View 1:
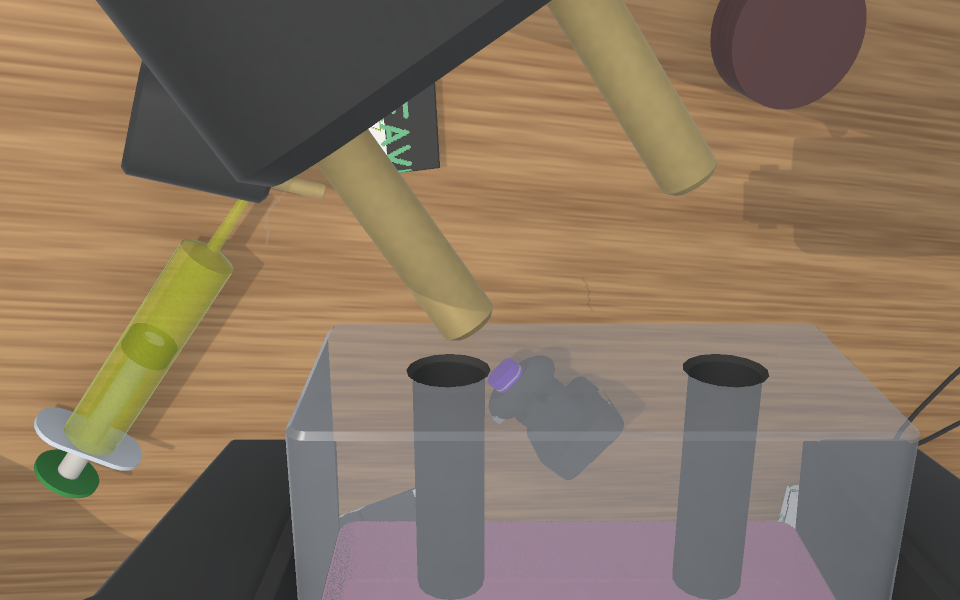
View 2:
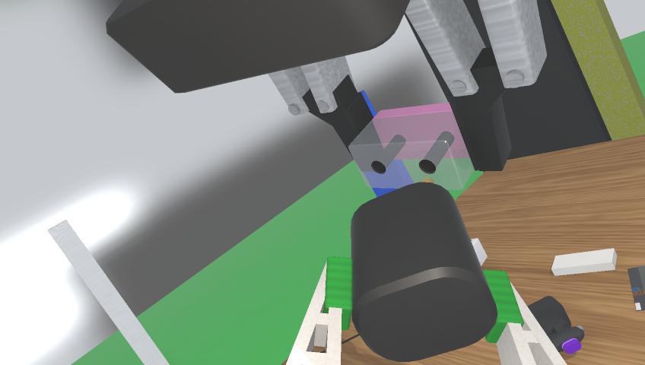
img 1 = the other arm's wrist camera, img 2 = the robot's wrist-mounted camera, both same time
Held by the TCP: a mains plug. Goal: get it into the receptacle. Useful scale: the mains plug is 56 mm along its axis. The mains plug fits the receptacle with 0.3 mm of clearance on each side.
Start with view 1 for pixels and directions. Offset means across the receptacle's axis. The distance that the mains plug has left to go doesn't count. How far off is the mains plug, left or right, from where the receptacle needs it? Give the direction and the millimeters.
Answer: 1 mm left
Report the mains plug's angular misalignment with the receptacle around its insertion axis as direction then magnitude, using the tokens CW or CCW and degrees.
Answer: CCW 4
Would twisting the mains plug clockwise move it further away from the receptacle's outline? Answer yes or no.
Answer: No
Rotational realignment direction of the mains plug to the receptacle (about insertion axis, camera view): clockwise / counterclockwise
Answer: clockwise
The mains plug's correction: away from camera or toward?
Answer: Toward the camera.
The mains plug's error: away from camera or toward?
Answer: Away from the camera.
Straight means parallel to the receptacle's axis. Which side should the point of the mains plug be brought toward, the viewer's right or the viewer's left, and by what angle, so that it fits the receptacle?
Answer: The viewer's left, 33°
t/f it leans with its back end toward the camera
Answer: true
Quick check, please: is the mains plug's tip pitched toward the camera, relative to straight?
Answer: No
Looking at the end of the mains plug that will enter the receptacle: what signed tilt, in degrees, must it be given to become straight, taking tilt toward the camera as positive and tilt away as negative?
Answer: 6°
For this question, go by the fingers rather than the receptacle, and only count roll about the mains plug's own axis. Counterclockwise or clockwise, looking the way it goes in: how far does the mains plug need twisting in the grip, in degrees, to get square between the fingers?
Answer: clockwise, 31 degrees
